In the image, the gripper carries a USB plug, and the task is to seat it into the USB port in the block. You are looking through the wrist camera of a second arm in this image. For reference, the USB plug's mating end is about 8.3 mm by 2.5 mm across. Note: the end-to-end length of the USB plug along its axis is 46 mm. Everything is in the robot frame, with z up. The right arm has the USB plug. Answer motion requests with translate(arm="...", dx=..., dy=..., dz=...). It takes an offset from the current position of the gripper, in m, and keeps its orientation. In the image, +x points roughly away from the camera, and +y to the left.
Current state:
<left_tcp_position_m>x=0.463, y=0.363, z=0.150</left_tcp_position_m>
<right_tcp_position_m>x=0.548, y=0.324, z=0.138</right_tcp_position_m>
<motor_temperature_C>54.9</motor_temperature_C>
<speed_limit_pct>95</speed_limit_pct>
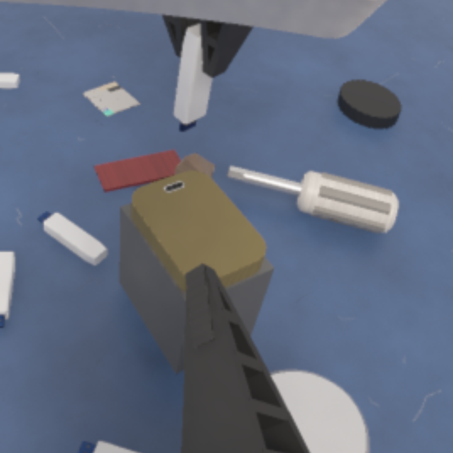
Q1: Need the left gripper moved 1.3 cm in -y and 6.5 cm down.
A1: translate(arm="left", dx=0.000, dy=-0.013, dz=-0.065)
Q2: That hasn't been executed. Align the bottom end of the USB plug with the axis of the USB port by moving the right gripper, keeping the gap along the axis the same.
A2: translate(arm="right", dx=0.008, dy=0.002, dz=0.000)
